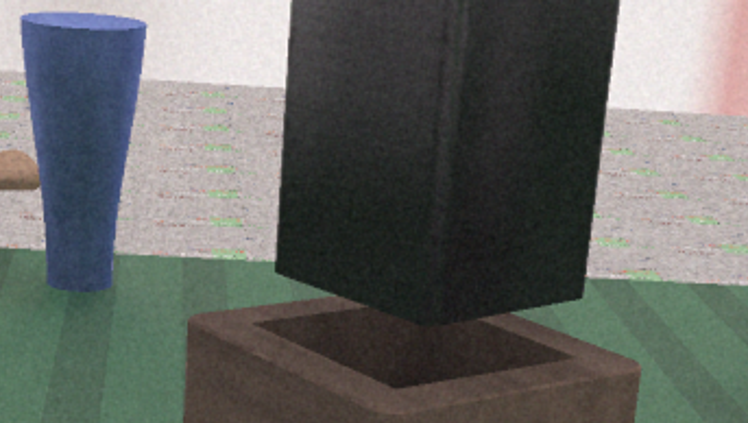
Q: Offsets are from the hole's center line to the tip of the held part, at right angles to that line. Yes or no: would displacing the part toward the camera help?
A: Yes

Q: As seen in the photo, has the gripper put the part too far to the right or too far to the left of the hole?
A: It has put it too far to the right.

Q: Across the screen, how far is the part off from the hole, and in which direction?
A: 1.4 mm to the right

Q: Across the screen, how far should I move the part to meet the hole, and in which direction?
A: 1.4 mm to the left
